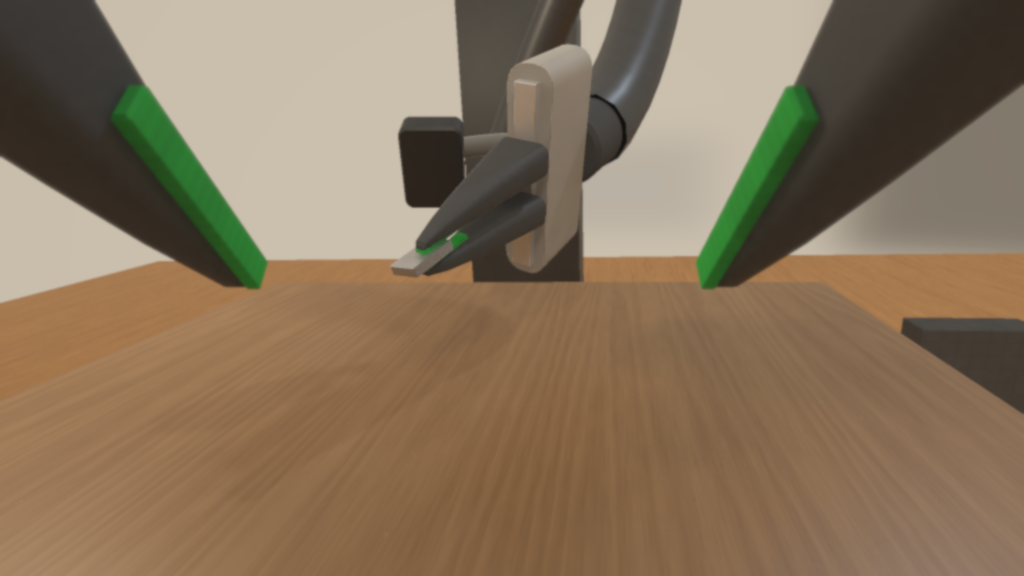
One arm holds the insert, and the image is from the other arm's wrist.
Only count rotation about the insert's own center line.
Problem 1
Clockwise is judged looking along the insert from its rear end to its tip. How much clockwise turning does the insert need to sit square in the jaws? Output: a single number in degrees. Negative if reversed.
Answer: -13
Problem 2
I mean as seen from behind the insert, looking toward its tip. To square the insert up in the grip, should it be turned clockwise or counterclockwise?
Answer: Counterclockwise
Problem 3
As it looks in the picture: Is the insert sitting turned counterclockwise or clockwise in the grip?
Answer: Counterclockwise
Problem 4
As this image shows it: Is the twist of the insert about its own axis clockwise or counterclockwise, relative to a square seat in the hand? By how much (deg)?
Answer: Counterclockwise, 13 degrees
